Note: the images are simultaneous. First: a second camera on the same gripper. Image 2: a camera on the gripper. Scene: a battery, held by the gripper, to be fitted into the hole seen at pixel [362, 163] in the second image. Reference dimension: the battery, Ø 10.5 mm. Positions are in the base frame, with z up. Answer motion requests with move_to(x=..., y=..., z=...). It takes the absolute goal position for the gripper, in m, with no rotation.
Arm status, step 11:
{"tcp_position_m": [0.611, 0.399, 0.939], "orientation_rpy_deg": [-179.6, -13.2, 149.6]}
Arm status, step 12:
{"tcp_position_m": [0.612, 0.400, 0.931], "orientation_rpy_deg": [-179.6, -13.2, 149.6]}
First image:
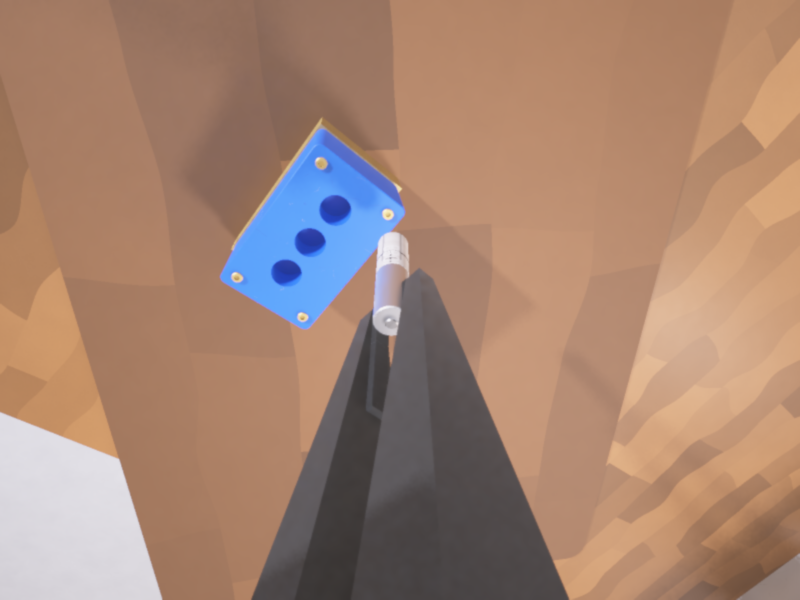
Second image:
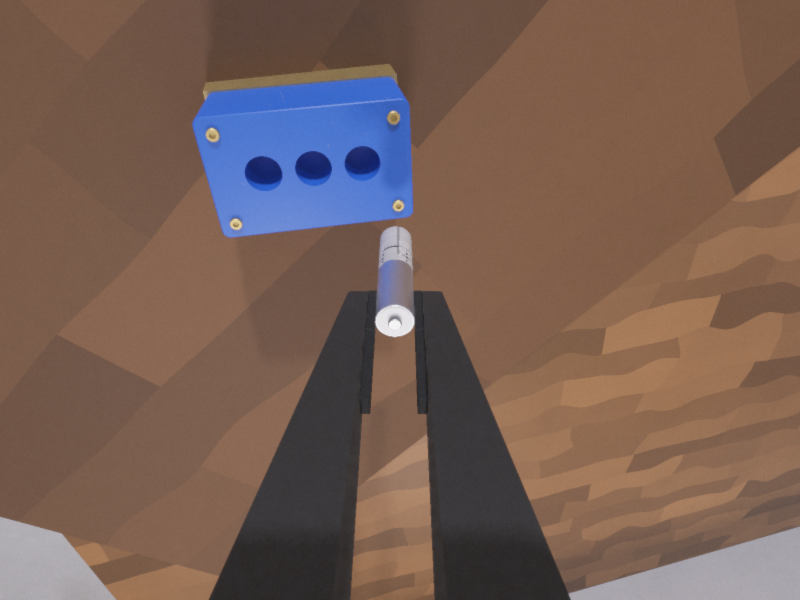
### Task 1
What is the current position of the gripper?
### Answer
[0.612, 0.400, 0.931]
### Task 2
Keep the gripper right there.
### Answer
move_to(x=0.612, y=0.400, z=0.931)
